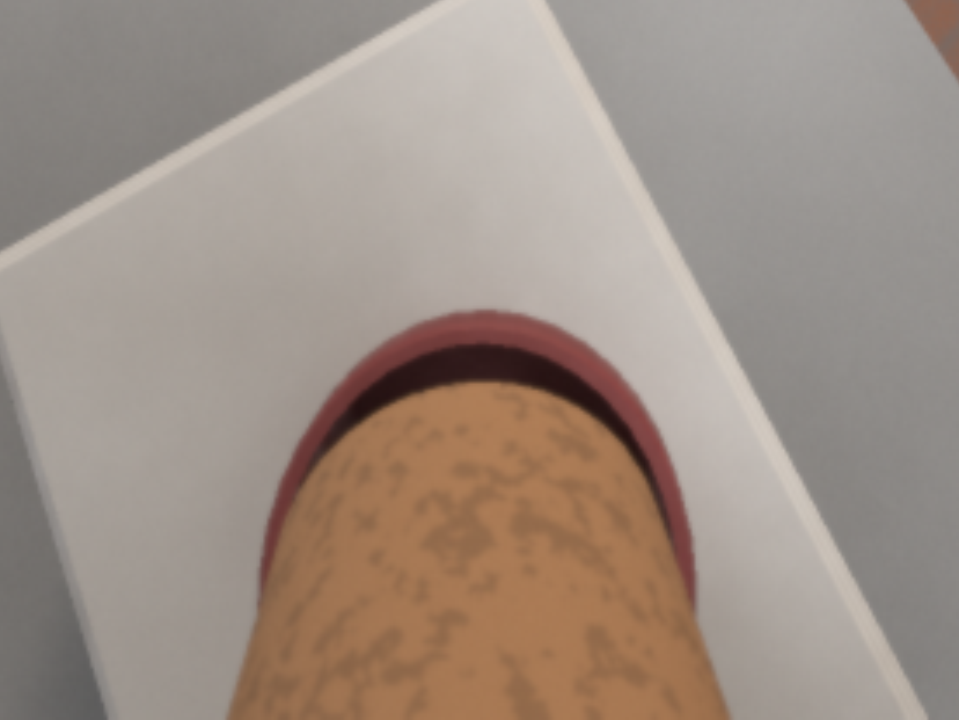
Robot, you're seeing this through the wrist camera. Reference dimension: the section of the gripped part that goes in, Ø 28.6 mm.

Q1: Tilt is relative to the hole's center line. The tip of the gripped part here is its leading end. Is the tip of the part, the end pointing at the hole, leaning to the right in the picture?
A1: No

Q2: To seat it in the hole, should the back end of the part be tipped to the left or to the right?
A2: left

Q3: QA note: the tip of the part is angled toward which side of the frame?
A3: Left

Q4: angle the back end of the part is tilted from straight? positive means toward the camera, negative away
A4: -20.2°

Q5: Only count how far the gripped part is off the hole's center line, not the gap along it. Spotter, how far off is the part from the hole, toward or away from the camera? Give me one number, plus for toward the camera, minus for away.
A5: +3 mm

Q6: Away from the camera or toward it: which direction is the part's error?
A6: Toward the camera.
